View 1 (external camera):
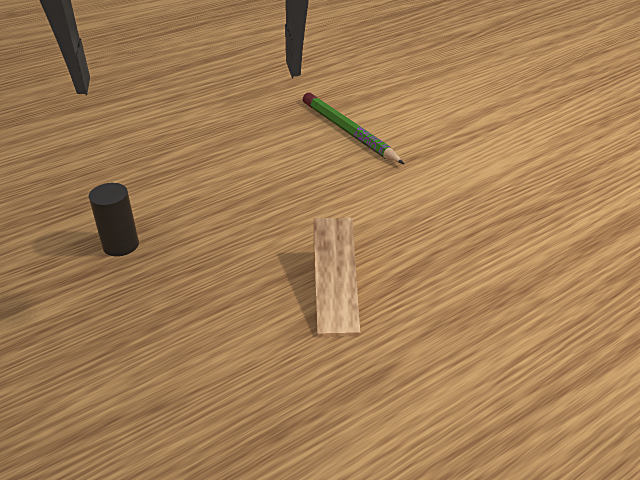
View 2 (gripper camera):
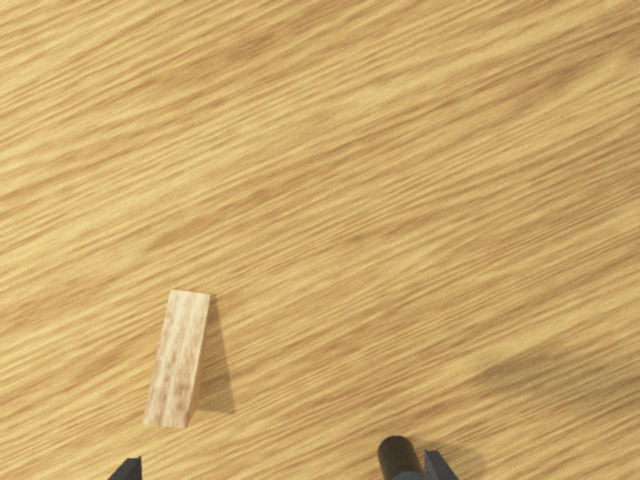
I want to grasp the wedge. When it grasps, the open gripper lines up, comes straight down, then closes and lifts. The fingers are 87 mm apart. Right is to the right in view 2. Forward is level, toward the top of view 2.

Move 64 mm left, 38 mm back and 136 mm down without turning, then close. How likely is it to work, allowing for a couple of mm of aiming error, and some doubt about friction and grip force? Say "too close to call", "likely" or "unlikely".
likely

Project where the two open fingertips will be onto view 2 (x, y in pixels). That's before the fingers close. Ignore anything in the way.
(114, 416) and (262, 412)
